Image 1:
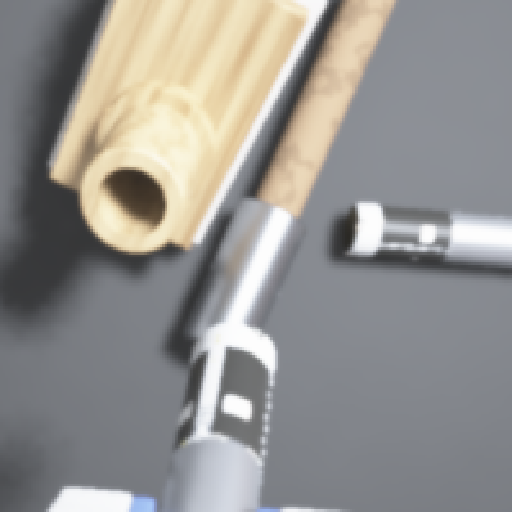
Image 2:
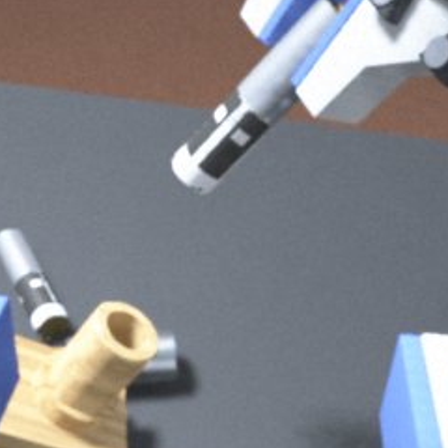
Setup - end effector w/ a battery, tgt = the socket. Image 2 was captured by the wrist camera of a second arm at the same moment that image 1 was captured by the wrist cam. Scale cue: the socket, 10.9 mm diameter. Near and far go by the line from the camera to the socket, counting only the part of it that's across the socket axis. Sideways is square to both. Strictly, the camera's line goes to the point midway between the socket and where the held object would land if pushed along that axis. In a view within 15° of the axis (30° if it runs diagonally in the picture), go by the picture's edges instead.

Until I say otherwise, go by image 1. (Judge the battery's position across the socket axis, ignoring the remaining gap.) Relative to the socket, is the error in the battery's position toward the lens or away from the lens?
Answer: Away from the lens

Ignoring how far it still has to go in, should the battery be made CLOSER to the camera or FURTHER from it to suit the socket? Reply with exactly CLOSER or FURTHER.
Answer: CLOSER

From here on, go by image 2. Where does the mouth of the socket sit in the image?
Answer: (128, 330)

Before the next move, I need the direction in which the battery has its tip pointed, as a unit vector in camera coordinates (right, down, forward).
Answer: [-0.64, 0.58, 0.50]

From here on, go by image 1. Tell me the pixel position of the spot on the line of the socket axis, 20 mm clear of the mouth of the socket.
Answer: (105, 261)

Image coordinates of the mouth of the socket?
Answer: (131, 202)

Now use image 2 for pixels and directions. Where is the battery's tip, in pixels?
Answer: (190, 176)

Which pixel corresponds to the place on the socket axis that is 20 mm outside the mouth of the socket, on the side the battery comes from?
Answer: (178, 272)

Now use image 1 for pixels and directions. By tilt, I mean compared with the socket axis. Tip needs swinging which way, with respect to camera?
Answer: Away from the camera.

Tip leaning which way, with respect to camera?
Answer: Toward the camera.

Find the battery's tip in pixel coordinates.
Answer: (234, 354)

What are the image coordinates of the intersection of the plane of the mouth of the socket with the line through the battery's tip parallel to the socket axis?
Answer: (250, 254)

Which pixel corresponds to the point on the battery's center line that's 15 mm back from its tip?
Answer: (221, 434)

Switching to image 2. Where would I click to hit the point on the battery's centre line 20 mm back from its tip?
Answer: (254, 108)

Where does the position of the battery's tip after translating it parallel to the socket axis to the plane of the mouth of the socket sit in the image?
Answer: (119, 265)

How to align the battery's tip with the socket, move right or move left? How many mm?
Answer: 11 mm right

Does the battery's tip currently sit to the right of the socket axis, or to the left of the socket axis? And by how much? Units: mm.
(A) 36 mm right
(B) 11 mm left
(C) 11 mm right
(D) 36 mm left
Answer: B
